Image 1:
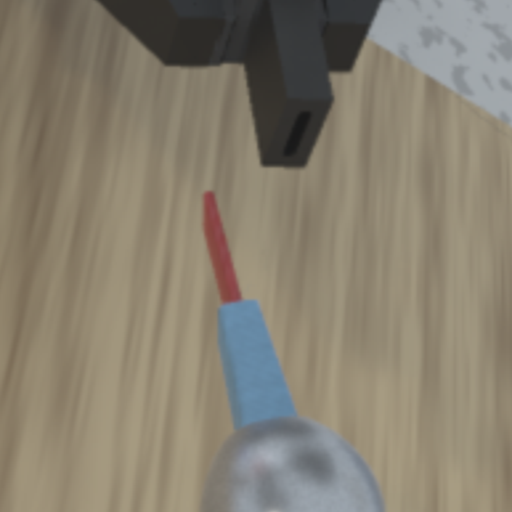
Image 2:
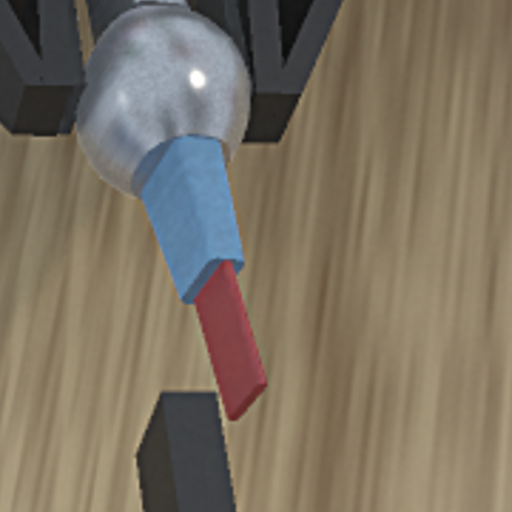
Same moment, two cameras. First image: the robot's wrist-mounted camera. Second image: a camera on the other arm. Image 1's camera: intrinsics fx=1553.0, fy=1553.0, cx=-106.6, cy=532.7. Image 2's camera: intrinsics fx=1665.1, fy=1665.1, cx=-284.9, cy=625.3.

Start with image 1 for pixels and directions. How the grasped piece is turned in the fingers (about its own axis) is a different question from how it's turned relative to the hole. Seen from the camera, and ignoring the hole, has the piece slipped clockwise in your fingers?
No
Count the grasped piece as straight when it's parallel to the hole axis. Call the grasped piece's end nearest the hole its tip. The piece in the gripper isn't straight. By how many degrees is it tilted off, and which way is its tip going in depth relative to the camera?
2°, tip toward the camera
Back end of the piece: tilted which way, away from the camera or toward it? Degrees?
Away from the camera, 2°
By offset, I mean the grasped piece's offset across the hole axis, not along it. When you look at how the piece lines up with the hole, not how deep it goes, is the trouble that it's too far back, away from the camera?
Yes
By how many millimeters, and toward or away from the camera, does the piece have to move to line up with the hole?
1.3 mm toward the camera.
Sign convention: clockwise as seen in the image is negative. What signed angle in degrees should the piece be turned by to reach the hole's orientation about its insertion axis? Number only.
-13
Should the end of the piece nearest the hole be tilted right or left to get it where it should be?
right
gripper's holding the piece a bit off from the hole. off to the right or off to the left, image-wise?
to the left
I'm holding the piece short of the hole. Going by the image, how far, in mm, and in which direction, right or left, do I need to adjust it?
8.3 mm, right
